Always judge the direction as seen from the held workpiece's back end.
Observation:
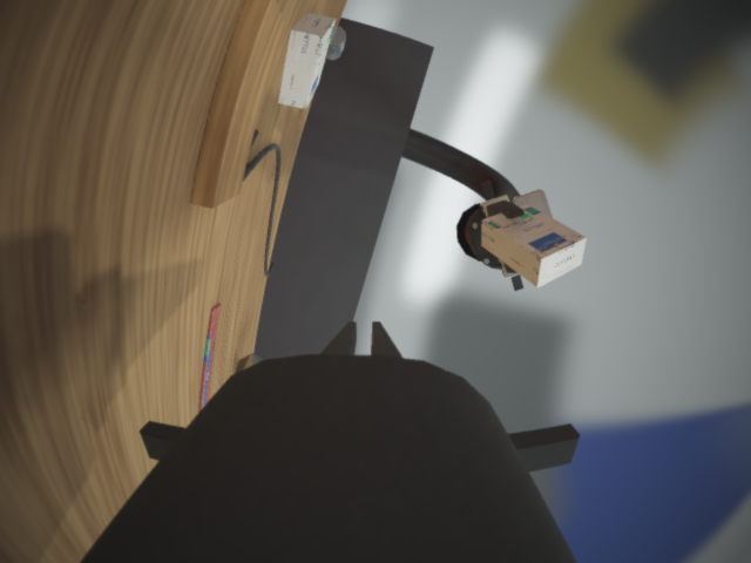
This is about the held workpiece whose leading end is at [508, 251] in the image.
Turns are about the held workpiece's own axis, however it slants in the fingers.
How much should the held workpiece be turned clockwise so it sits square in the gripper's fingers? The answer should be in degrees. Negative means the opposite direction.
31.8
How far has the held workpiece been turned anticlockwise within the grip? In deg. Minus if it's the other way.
31.8
